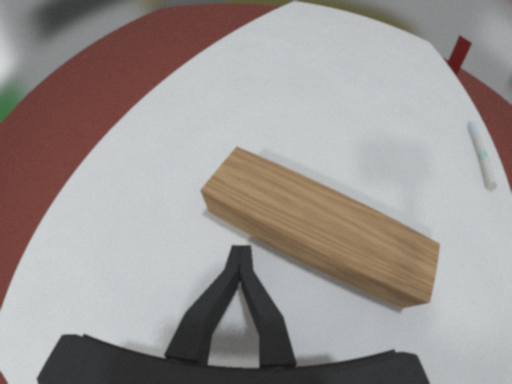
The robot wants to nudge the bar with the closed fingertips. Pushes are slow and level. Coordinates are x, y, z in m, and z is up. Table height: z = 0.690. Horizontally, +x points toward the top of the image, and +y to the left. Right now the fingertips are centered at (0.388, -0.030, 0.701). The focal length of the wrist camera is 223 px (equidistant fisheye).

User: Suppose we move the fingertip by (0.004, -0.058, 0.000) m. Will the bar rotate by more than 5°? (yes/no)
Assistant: no

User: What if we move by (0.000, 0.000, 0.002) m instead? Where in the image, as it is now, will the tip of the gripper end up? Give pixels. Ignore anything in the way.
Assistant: (241, 253)

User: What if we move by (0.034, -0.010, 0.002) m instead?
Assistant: (257, 206)

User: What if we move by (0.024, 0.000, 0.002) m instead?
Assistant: (242, 219)

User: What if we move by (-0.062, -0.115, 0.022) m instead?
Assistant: (429, 325)

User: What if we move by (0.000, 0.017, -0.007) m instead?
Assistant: (218, 256)
